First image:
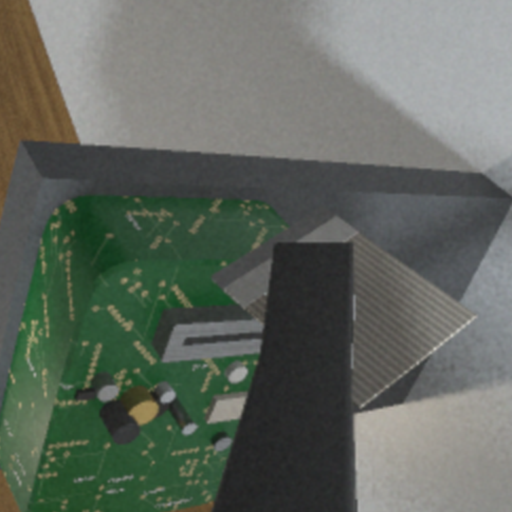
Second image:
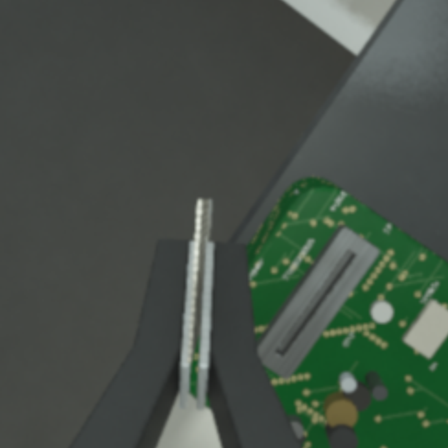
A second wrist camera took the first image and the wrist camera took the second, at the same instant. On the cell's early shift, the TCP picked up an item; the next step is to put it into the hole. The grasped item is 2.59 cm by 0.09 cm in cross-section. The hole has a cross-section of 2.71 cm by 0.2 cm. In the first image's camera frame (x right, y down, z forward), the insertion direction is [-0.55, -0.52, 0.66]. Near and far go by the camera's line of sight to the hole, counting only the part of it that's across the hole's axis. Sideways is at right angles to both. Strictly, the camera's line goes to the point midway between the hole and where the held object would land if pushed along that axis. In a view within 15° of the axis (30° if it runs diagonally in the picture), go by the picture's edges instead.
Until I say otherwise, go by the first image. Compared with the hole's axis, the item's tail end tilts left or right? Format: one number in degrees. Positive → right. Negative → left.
8
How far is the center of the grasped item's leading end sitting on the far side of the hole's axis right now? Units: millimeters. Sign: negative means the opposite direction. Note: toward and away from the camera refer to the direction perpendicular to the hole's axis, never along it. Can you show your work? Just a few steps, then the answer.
The first image: leading end at (268, 241), hole at (241, 337)
The second image: leading end at (206, 260), hole at (315, 304)
Let g be the gap along the axis, d the offset away from the first image's camera, and s the offset to the right in the first image
s ≈ 15.7 mm
In the first image it looks -10.9 mm out along the axis: 0.8 g + 0.6 d - 0.03 s = -10.9
In the second image it looks -17.4 mm across the axis (right is positive): 0.99 d + 0.14 s = -17.4
Solving: g = 1.8 mm, d = -19.8 mm
Answer: -19.8
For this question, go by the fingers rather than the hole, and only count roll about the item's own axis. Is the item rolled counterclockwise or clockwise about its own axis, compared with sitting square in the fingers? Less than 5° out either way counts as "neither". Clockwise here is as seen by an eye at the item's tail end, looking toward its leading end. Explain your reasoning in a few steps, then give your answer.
Across its leading end, its midline runs from (212, 277) to (321, 208)
Square in the fingers, that would run from (212, 277) to (321, 208)
So it's rolled about 0°
Answer: neither
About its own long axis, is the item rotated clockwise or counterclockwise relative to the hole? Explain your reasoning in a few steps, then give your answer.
Across its leading end, its midline runs from (212, 277) to (321, 208)
Matched to the hole, that would run from (214, 245) to (317, 238)
So it's rolled about 31° counterclockwise
Answer: Counterclockwise
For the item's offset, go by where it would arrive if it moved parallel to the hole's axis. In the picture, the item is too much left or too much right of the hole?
Too much right
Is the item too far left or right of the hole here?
right
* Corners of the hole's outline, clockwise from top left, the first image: (185, 338), (295, 329), (292, 336), (182, 346)
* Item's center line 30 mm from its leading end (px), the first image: (382, 331)
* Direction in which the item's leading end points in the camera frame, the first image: [-0.65, -0.44, 0.62]
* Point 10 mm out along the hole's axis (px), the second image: (321, 318)
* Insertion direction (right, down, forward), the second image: [0.03, -0.11, 0.99]
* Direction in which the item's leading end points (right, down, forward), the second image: [0.05, 0.02, 1.00]
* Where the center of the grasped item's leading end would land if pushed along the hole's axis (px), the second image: (206, 258)
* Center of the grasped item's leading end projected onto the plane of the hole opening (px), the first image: (263, 236)
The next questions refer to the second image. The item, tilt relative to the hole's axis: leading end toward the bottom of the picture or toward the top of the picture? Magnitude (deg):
Down, 7°
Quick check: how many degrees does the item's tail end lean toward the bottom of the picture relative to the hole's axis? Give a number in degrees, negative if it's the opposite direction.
-7
